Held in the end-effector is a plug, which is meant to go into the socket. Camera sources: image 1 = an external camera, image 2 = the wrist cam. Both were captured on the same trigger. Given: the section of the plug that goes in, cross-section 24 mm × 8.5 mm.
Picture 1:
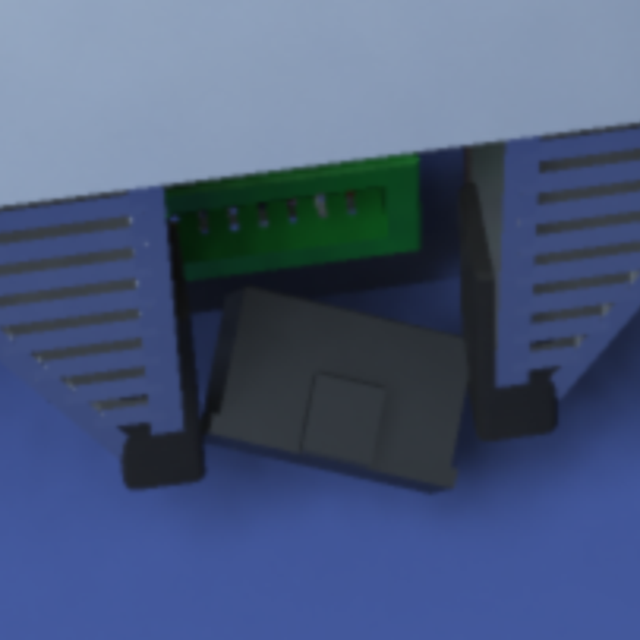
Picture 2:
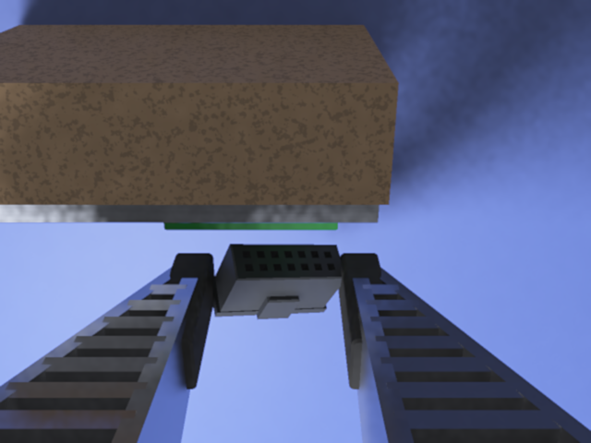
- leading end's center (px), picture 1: [350, 315]
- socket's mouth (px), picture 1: [265, 227]
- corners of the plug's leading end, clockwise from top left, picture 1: [226, 292], [246, 284], [475, 338], [452, 345]
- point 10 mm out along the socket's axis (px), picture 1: [279, 309]
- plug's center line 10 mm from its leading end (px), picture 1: [331, 412]
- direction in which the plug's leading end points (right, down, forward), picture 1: [0.18, -0.98, 0.10]
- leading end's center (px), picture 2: [289, 260]
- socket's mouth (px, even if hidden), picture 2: [253, 211]
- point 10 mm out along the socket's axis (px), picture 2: [255, 255]
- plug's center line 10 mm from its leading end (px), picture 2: [274, 284]
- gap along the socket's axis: 1.2 cm
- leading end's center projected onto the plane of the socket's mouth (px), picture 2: [289, 210]
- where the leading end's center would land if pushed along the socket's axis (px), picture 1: [334, 221]
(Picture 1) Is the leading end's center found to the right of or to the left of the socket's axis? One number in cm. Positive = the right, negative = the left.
0.7
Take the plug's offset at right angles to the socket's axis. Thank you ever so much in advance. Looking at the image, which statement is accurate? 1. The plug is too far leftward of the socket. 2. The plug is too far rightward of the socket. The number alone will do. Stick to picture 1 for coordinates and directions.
2
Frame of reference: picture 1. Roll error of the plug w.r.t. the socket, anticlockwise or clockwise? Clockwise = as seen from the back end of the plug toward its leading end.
clockwise
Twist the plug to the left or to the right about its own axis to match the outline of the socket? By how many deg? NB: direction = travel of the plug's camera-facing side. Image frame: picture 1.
left, 17°
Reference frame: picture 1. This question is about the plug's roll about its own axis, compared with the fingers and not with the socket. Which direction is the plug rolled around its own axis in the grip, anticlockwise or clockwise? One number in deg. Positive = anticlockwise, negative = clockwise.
-13
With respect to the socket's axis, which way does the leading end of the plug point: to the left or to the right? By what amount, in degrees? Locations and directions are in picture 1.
right, 21°
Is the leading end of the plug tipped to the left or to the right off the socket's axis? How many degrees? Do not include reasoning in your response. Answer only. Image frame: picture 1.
right, 21°
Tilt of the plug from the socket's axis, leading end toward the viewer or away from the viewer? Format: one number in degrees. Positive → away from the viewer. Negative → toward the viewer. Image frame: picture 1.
-24
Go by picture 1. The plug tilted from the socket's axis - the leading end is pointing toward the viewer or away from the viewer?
toward
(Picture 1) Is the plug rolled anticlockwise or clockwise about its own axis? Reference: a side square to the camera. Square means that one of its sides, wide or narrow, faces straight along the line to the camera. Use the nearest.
clockwise
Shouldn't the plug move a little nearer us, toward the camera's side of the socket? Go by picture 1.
Yes
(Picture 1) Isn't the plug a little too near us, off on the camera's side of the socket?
No
